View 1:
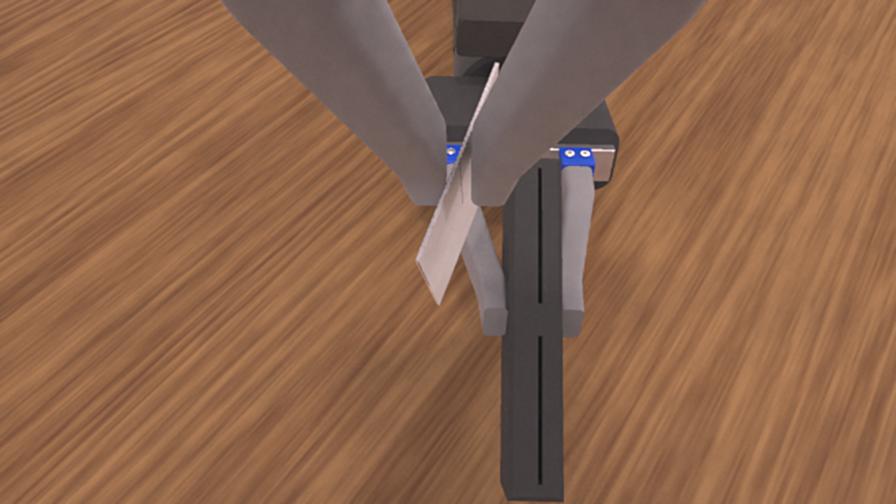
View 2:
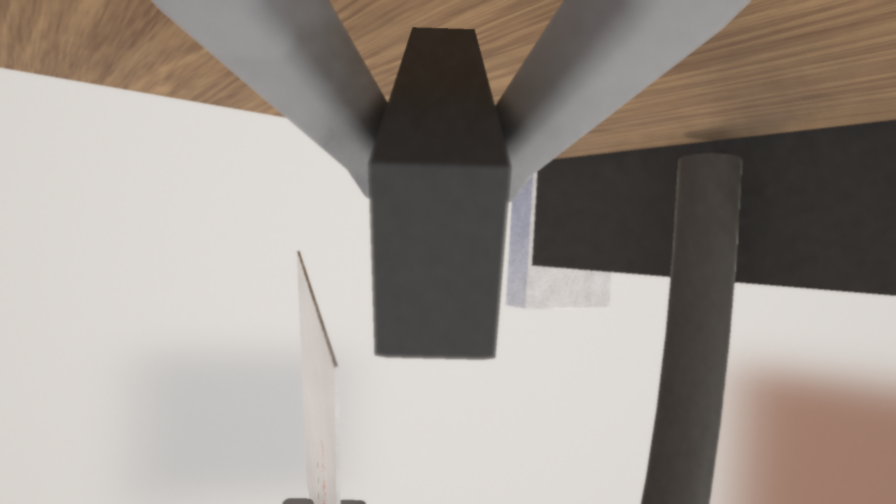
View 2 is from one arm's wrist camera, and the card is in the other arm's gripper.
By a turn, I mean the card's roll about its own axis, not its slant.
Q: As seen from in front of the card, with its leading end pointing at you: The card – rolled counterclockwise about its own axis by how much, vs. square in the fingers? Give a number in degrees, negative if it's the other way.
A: +20
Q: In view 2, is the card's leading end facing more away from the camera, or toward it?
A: toward
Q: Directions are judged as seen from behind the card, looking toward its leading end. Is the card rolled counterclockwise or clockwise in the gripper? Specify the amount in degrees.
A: clockwise, 20 deg
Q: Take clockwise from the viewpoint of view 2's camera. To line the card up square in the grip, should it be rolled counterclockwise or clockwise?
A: clockwise
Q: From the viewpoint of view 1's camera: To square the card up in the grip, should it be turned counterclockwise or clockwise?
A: counterclockwise
